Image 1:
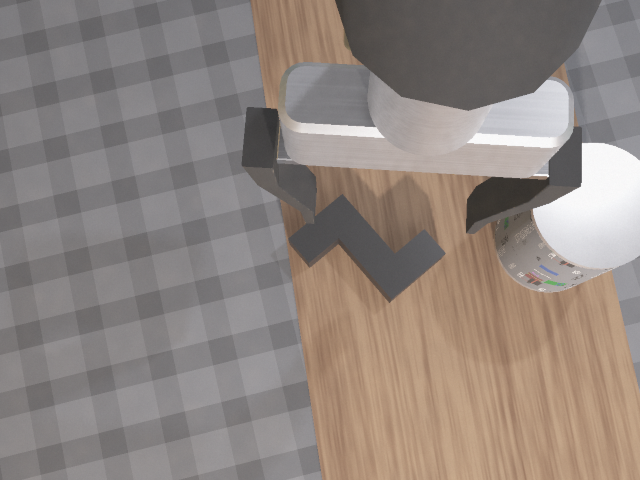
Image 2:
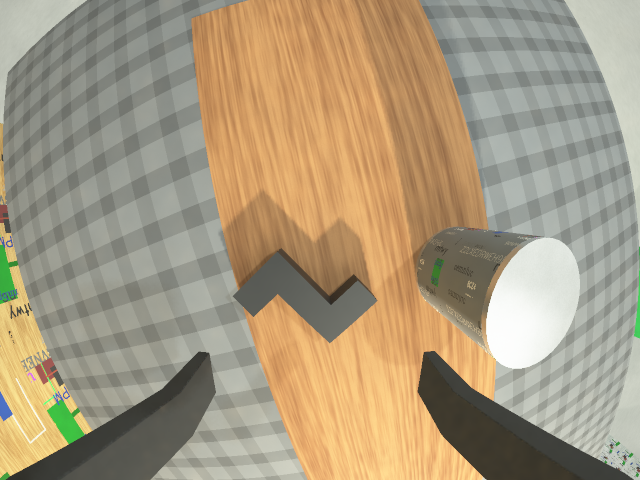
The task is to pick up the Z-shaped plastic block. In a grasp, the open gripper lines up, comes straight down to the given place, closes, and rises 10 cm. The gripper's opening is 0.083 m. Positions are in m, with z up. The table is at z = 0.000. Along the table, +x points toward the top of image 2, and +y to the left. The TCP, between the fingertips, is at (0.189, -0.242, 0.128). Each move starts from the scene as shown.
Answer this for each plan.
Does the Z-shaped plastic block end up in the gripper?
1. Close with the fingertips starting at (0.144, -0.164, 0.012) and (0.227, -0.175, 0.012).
No
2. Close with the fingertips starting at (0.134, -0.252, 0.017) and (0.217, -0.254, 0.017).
Yes
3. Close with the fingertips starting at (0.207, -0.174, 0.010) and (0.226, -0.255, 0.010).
No
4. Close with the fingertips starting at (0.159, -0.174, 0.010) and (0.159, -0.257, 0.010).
No
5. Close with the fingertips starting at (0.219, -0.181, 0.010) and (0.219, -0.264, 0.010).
No
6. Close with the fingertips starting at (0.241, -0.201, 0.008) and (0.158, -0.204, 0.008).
Yes
